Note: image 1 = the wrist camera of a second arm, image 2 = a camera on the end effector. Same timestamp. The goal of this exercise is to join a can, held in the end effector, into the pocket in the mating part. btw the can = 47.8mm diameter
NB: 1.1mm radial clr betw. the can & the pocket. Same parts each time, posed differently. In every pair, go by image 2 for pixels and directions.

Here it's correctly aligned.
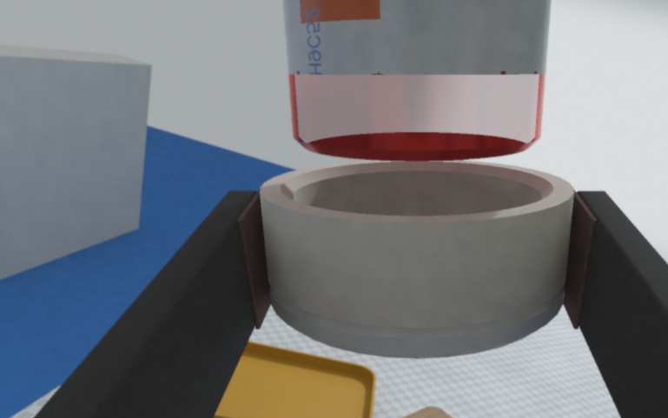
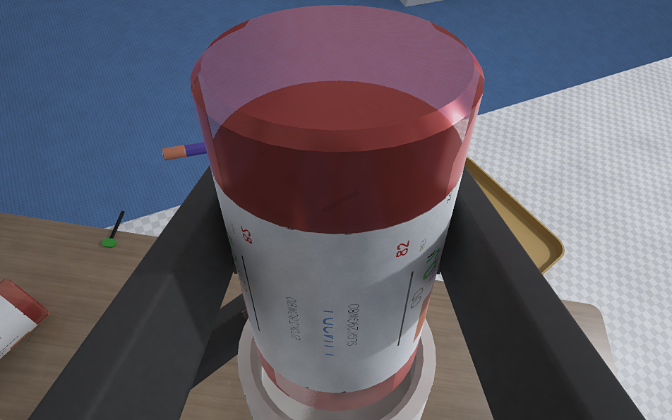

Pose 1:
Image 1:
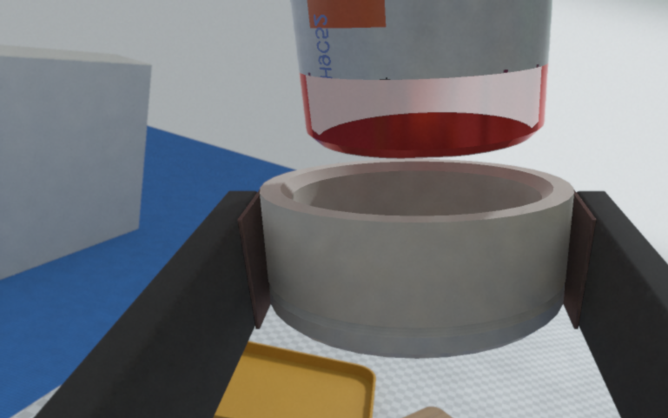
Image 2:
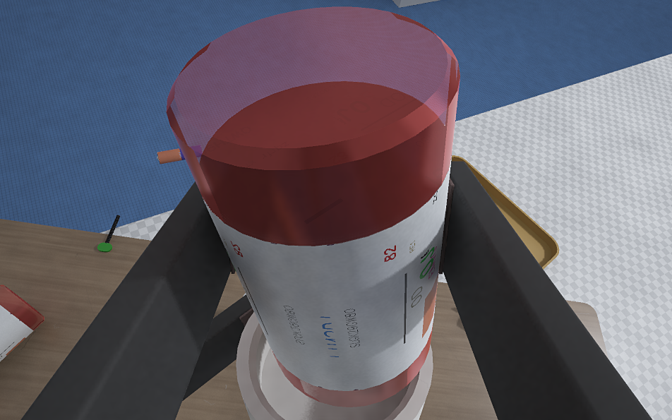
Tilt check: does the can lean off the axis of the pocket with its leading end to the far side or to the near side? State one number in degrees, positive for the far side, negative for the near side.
2
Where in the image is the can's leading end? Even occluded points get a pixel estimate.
[351, 328]
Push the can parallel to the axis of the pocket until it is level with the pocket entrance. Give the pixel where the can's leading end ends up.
[350, 344]

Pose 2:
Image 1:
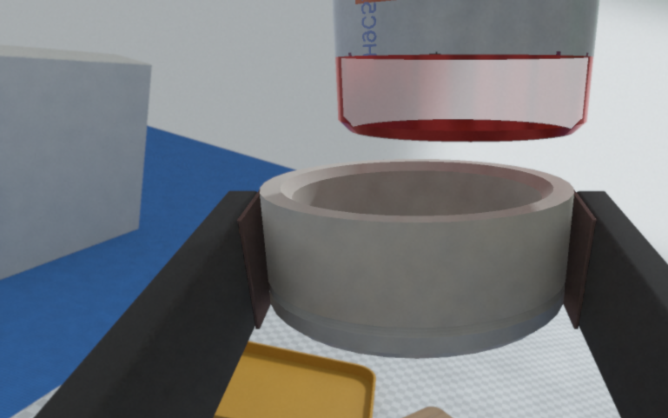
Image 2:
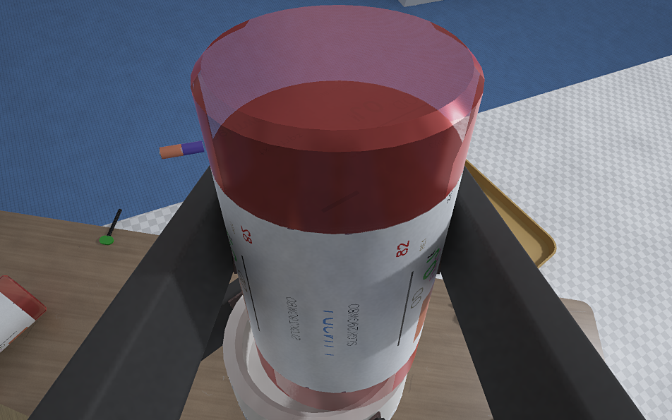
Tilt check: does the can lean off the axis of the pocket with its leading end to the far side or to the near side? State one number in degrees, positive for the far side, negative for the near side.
0
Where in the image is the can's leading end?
[336, 332]
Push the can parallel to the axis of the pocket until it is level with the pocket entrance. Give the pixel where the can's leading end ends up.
[336, 349]

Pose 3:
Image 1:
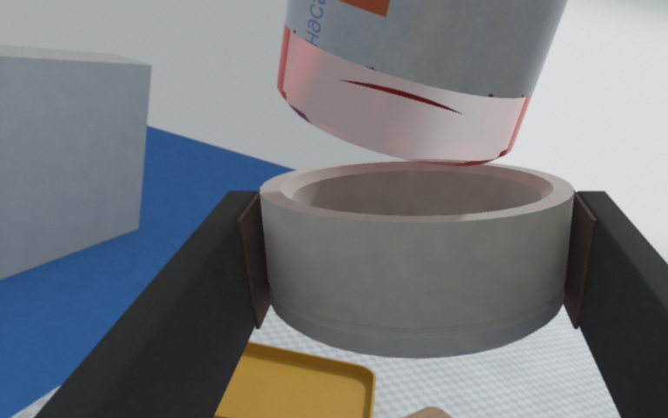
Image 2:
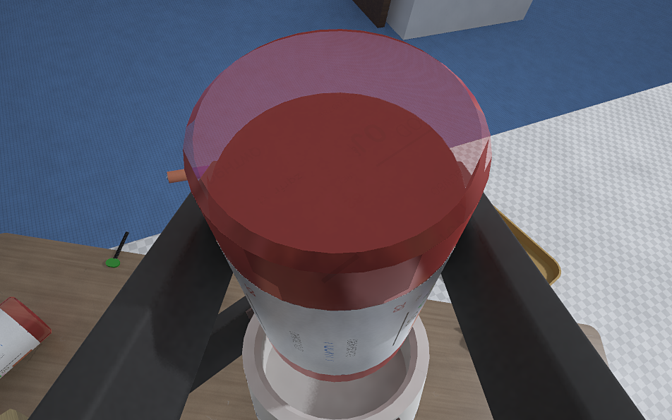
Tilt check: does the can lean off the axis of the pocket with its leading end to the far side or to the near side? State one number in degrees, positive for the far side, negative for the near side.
19
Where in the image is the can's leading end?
[336, 304]
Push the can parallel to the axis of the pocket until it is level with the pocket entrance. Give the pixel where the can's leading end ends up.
[336, 327]

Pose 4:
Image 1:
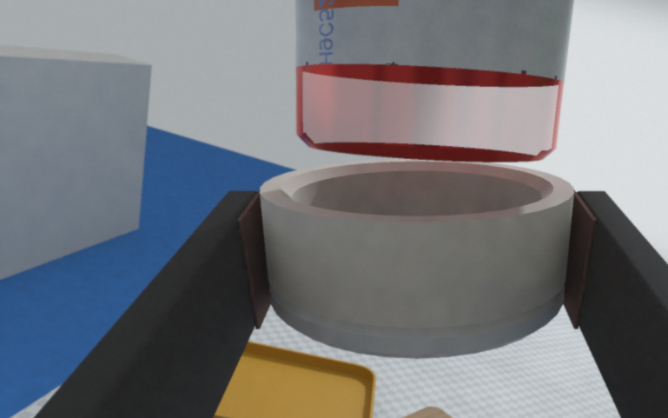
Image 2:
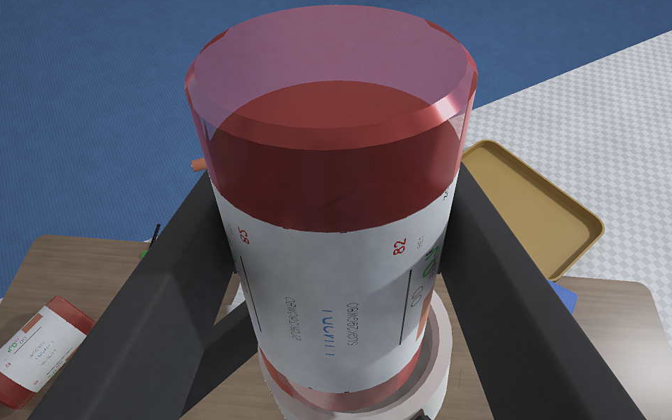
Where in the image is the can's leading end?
[340, 332]
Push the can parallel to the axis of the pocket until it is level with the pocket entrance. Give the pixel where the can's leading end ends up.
[342, 344]

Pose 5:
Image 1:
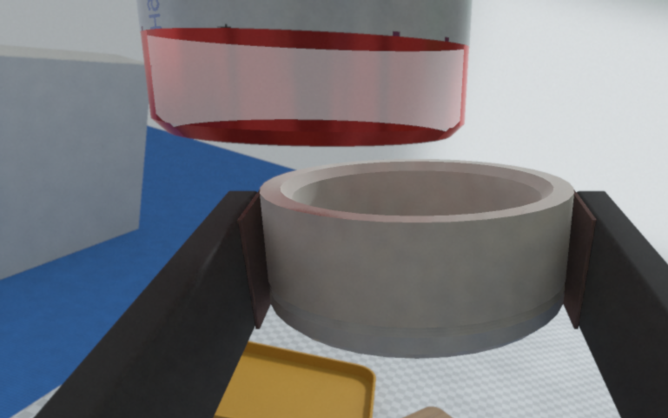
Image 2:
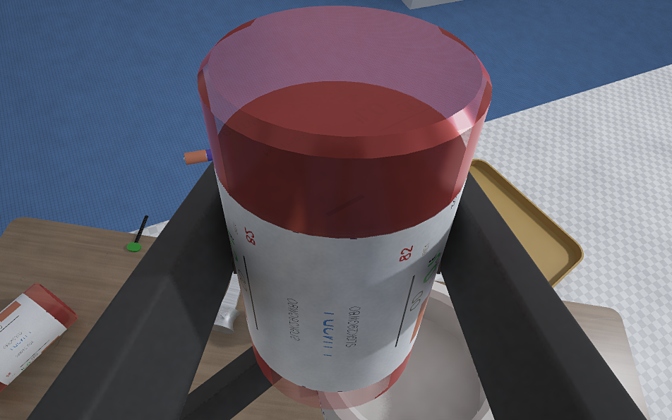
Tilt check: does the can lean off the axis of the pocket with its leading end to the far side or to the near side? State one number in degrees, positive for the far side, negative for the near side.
1
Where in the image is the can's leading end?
[332, 330]
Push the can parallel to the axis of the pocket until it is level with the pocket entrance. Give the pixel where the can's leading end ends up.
[332, 351]
